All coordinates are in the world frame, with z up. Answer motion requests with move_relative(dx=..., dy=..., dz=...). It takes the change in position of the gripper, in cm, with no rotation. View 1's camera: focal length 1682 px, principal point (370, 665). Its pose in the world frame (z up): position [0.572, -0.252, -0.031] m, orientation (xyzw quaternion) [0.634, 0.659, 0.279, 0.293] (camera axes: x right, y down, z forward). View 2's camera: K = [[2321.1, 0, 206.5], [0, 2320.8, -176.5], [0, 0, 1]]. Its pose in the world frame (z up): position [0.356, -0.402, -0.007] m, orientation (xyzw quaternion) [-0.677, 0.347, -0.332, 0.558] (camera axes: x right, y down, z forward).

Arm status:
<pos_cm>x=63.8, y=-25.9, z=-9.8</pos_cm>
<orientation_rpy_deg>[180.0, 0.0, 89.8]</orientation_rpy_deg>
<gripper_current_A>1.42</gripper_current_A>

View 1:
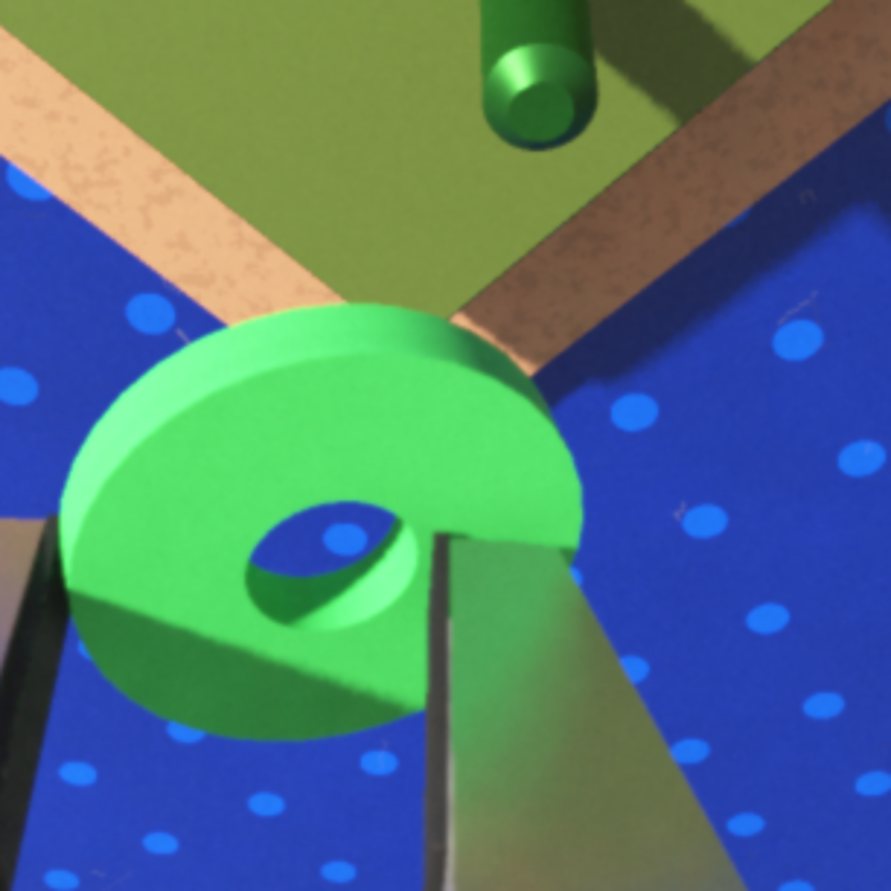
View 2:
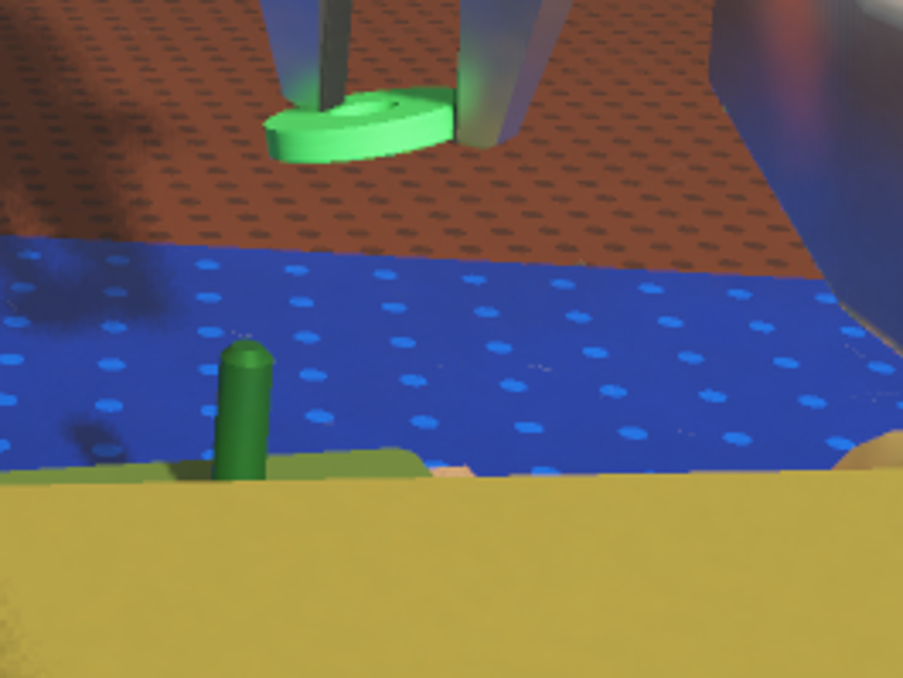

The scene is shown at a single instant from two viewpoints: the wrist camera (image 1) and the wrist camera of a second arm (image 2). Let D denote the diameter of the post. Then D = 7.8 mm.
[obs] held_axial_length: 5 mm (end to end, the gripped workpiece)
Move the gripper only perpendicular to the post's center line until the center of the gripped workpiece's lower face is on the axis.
move_relative(dx=-0.8, dy=1.3, dz=0.0)
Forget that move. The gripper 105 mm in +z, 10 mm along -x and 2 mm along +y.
move_relative(dx=-1.0, dy=0.2, dz=10.5)
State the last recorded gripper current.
1.42 A
